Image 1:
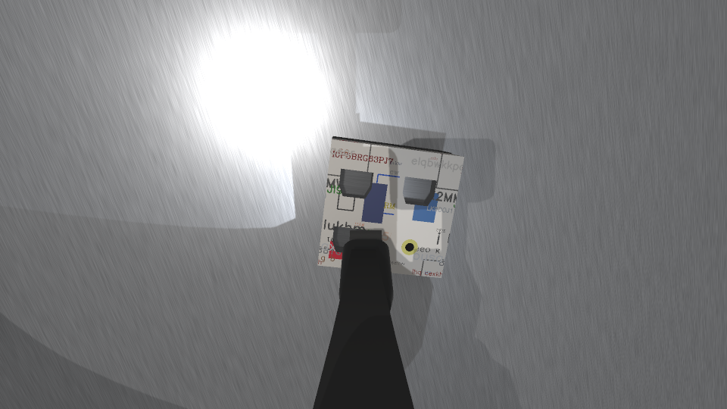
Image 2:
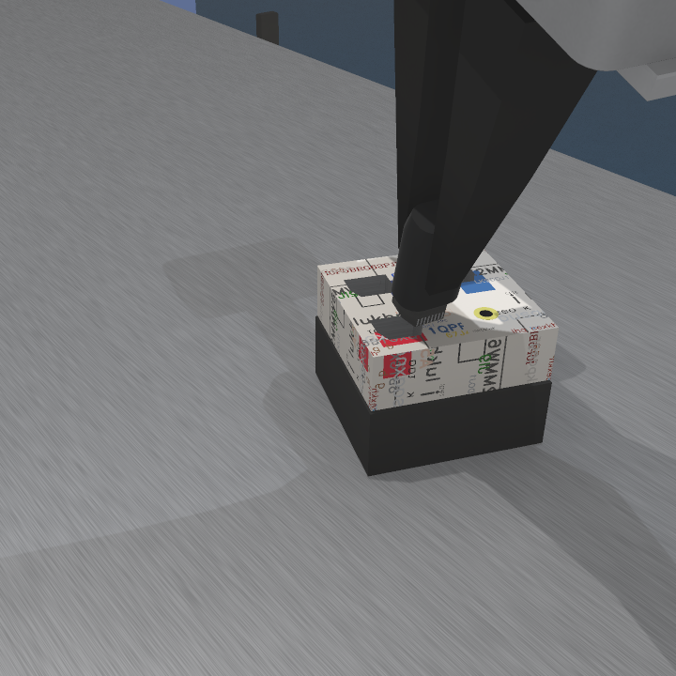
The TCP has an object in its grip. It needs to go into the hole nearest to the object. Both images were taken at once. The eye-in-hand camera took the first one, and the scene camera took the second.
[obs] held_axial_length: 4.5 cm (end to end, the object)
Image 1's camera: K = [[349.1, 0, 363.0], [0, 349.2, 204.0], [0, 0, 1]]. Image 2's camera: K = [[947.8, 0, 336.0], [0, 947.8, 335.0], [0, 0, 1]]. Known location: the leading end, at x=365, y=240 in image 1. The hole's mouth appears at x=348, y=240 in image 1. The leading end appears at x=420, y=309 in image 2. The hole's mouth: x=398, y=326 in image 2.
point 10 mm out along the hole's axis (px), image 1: x=348, y=246
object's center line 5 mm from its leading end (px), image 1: x=365, y=246
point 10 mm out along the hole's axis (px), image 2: x=399, y=301
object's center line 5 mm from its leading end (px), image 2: x=422, y=300
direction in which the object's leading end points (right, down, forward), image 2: [-0.09, 0.63, 0.77]
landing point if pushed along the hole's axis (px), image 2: x=419, y=319
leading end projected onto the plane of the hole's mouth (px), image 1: x=365, y=238
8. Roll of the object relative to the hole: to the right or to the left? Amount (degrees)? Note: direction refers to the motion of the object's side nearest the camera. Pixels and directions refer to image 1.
left, 8°
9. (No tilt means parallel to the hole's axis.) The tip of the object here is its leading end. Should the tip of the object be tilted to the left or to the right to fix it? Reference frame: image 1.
The tip should be tilted to the left.
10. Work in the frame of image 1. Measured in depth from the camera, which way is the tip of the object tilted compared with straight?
Toward the camera
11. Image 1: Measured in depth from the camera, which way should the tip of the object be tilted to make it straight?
Away from the camera
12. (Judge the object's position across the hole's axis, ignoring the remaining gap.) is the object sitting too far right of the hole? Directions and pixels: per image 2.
yes
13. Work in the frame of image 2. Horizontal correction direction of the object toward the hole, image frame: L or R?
L
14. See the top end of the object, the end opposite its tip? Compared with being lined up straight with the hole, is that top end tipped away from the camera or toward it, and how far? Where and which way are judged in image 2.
Toward the camera, 18 degrees.
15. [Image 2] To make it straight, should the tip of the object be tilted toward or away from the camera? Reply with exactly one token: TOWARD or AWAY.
TOWARD
